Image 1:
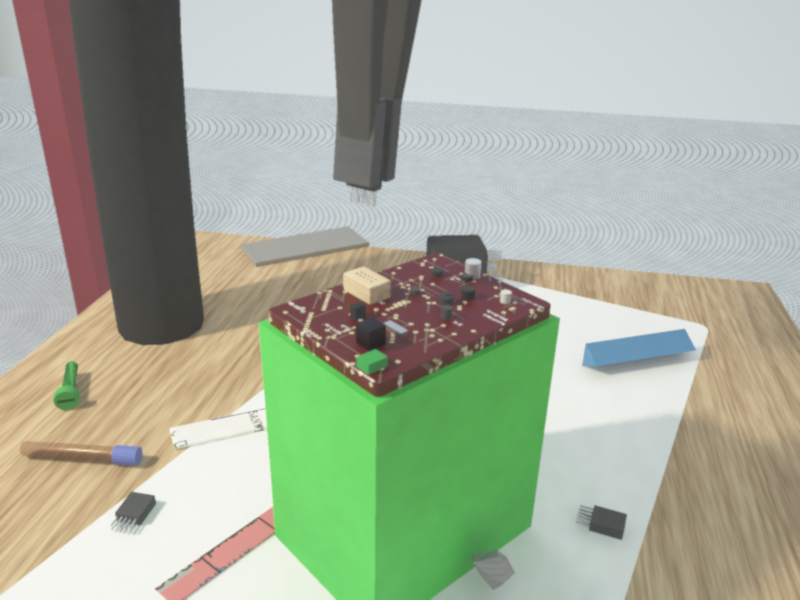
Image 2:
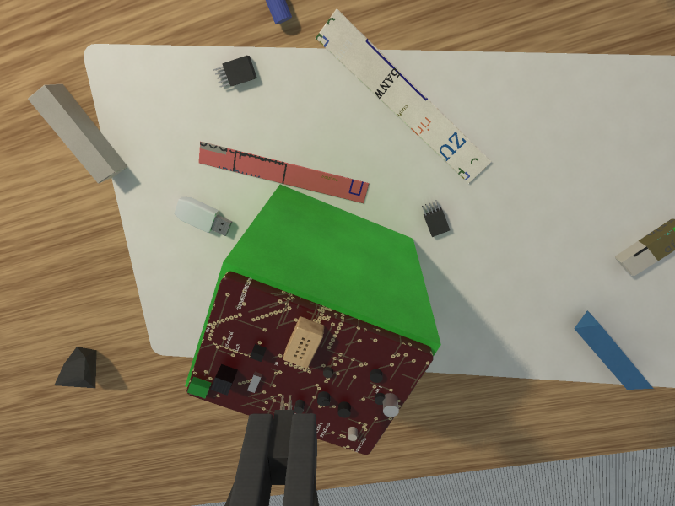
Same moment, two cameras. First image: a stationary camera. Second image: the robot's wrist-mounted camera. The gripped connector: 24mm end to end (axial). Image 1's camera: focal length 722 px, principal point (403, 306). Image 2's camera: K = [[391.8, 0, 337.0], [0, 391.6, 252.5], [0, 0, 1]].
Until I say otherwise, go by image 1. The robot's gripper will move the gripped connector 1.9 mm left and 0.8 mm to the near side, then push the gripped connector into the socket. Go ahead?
Not yet. That move goes the wrong way. Tilt the gripped connector's tail end 4 deg left and 3 deg to the near side, pivoting on its tip. Turn it 22 deg clockwise, as seen from its tail end. Move the gripped connector 1.9 mm right and 0.8 mm to the near side. Then push it straight in.
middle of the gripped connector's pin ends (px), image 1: (362, 204)
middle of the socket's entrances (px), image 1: (366, 276)
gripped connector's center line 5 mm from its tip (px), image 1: (363, 192)
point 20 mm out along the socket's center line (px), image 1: (366, 234)
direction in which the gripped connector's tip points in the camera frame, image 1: [-0.10, 0.91, 0.41]
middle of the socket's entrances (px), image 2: (302, 348)
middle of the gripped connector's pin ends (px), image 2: (287, 405)
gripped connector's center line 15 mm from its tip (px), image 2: (282, 443)
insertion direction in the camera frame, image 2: [0.07, -0.43, 0.90]
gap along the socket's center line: 33.5 mm
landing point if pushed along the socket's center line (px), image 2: (301, 345)
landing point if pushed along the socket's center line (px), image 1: (362, 275)
